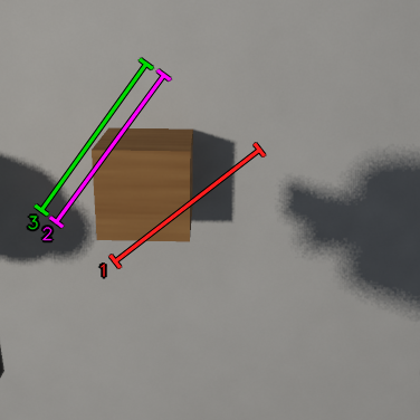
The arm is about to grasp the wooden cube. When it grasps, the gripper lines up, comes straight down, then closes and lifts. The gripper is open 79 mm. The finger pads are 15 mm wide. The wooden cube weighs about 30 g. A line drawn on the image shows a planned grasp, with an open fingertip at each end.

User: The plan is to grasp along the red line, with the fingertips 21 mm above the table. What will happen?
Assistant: It slips out as the fingers close.
